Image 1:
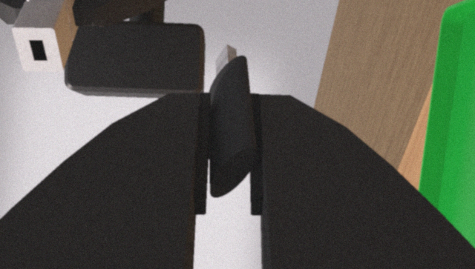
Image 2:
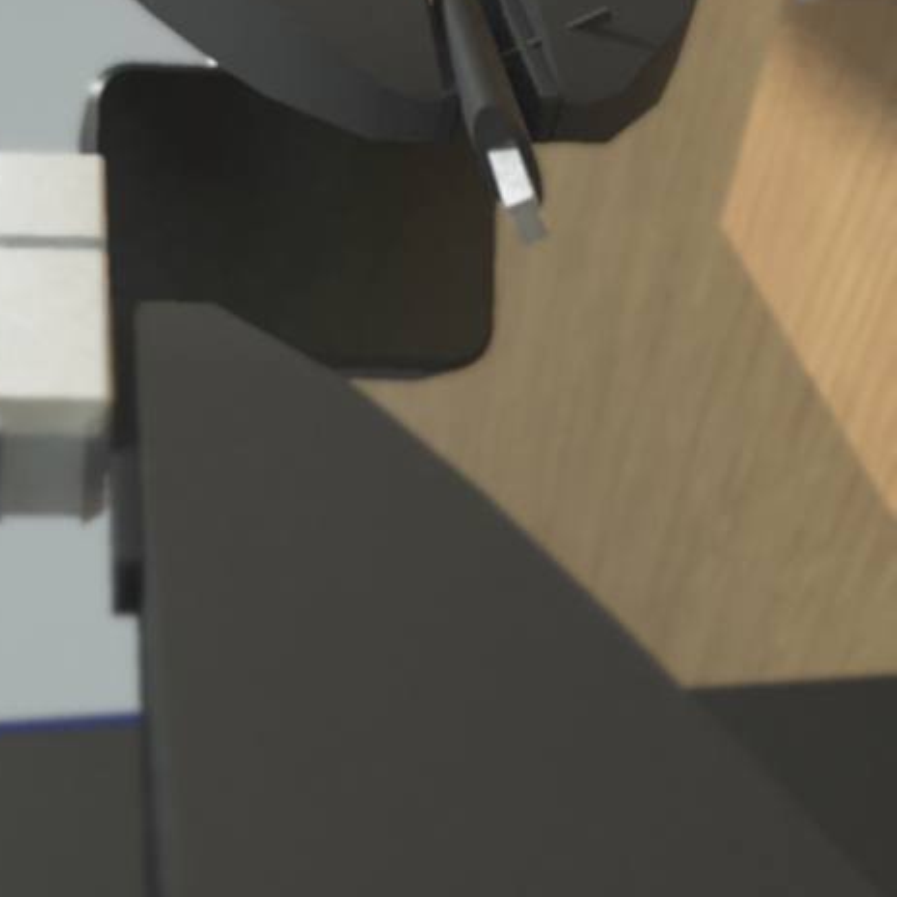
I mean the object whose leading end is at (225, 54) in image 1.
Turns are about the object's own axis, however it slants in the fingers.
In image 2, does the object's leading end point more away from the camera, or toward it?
Toward

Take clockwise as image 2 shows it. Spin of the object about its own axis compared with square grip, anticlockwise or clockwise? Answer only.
Anticlockwise
